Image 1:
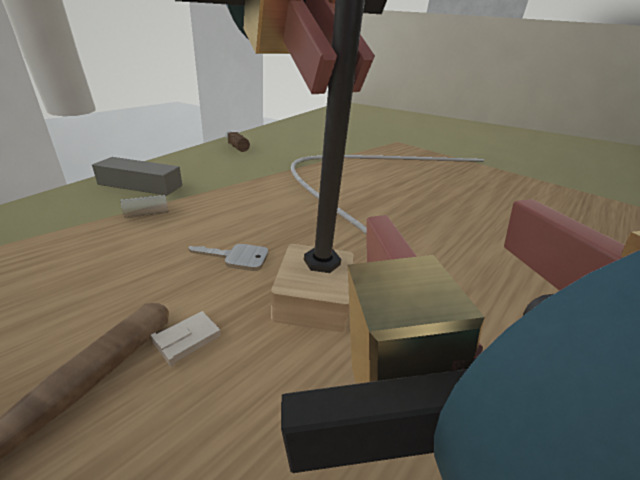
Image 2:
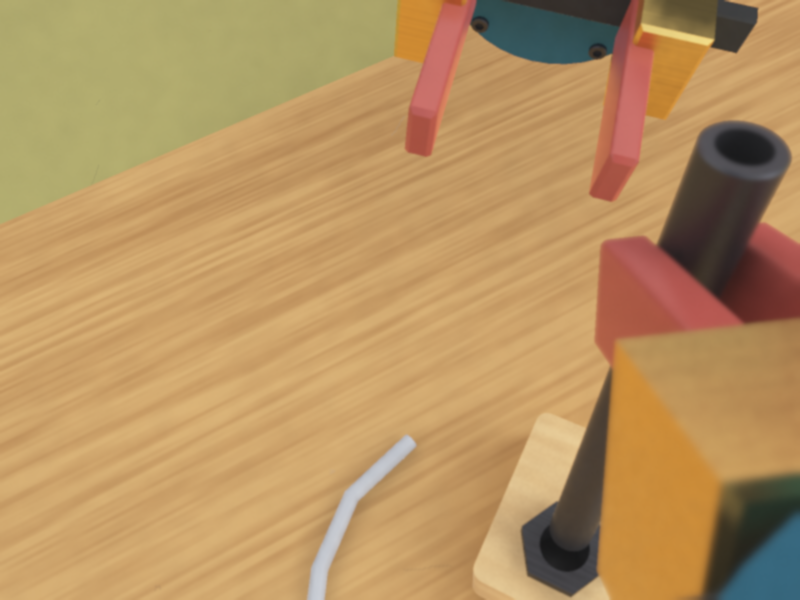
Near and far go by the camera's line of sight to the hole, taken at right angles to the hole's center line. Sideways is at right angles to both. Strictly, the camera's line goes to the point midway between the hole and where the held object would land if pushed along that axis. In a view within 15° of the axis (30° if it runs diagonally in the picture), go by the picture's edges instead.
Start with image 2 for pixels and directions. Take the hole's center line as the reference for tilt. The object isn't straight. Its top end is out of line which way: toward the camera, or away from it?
away
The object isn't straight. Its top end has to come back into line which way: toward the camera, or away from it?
toward
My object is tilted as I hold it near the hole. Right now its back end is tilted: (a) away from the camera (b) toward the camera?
a
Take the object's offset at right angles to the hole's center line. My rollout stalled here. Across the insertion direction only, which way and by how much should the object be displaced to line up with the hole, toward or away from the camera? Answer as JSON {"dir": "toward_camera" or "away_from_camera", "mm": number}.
{"dir": "toward_camera", "mm": 3}
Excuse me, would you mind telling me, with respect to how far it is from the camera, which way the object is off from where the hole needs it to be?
Too far from the camera
